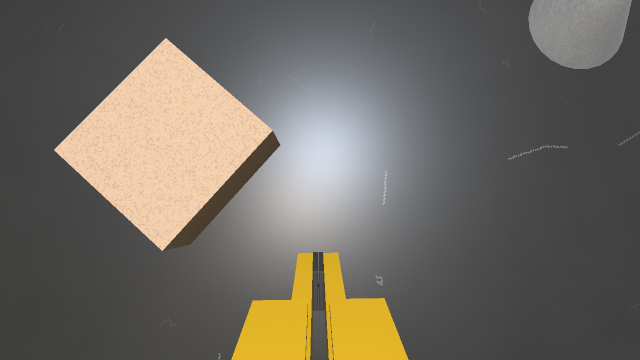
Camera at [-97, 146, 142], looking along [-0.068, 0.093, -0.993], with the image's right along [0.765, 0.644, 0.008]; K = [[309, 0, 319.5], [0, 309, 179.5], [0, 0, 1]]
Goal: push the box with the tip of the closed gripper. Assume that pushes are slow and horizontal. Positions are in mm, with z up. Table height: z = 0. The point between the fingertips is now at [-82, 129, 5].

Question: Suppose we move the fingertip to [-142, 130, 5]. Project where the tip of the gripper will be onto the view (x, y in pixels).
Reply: [219, 178]

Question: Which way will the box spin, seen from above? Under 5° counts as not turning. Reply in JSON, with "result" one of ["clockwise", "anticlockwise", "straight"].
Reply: {"result": "straight"}
